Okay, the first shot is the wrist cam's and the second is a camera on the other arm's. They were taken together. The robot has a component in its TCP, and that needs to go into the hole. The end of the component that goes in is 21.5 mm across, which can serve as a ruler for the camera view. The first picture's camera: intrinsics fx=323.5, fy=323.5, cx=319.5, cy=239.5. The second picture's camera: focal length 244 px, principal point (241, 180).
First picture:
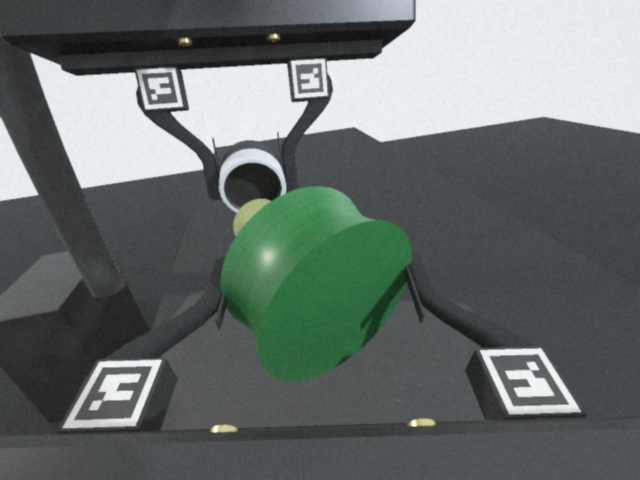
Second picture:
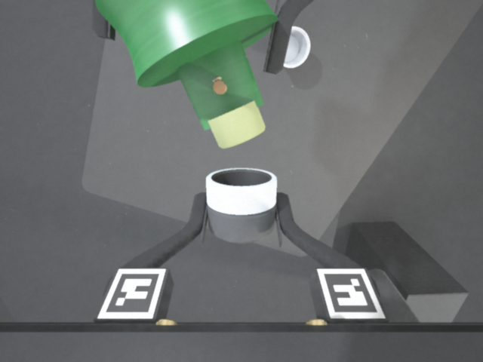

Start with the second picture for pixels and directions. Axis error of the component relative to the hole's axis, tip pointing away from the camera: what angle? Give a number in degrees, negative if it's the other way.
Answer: 2

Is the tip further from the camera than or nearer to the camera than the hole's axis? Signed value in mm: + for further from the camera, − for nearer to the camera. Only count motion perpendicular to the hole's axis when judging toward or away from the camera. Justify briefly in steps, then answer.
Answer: The second picture: tip at (242, 138), hole at (241, 176)
The first picture: tip at (256, 221), hole at (253, 189)
Let g be the gap along the axis, d the offset away from the second picture's camera, and s the offset to the right in the second picture
s ≈ 0.5 mm
In the second picture it looks 16.6 mm out along the axis: 0.96 g + 0.28 d = 16.6
In the first picture it looks 13.6 mm out along the axis: 0.46 g + 0.88 d + 0.04 s = 13.6
Solving: g = 15.1 mm, d = 7.5 mm
So: 7.5

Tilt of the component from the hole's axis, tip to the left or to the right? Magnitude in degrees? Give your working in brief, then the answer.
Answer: Tip at (242, 138)
50 mm back along its center line: (190, 13)
If it were straight, that would be at (243, 2)
The difference has a component of 53.0 px to the left
At about 2.7 px/mm, that's 53.0 / 2.7 = 19.6 mm
Its tail end leans asin(19.6 / 50) = 23° that way, so its tip points to the right
So: right, 23 degrees
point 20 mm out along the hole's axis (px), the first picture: (255, 212)
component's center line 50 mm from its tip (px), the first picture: (324, 287)
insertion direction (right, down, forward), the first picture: [-0.21, -0.59, 0.78]
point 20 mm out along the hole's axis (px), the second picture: (241, 128)
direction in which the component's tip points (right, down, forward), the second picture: [0.39, 0.87, 0.30]
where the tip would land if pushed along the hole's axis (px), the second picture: (242, 172)
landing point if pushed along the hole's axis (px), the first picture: (254, 203)
